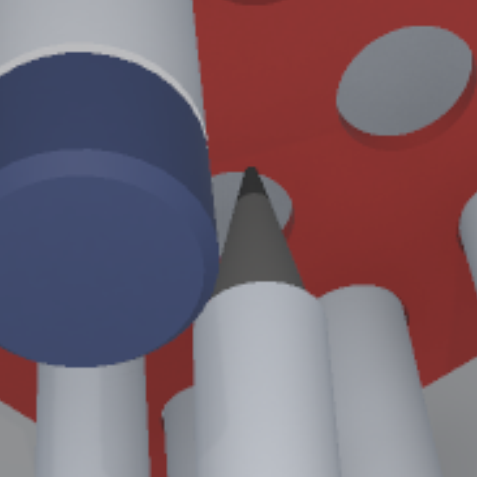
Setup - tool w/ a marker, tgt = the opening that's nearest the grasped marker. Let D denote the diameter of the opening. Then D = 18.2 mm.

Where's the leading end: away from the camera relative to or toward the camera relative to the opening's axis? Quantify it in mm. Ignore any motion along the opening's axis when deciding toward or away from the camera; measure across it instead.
Toward, 8.8 mm
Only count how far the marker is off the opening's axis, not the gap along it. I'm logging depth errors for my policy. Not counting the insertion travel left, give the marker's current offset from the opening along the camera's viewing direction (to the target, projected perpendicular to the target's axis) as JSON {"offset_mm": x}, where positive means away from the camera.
{"offset_mm": -8.8}
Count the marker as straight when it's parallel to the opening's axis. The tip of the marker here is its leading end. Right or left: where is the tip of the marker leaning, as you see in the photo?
right
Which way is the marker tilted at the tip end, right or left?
Right
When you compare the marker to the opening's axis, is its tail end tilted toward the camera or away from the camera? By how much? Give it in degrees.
Away, 4°
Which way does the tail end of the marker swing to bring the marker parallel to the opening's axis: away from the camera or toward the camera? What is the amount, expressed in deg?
Toward, 4°
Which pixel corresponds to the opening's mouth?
[232, 224]
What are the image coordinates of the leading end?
[250, 171]
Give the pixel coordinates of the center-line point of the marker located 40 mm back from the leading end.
[263, 395]
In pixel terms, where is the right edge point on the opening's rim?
[294, 213]
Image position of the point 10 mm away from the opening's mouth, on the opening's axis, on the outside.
[237, 269]
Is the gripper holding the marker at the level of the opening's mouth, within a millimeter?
Yes
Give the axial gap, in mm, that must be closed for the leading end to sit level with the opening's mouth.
0.2 mm
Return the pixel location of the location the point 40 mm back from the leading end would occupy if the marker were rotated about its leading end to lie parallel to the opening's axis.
[279, 377]
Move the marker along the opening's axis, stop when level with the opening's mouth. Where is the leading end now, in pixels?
[250, 170]
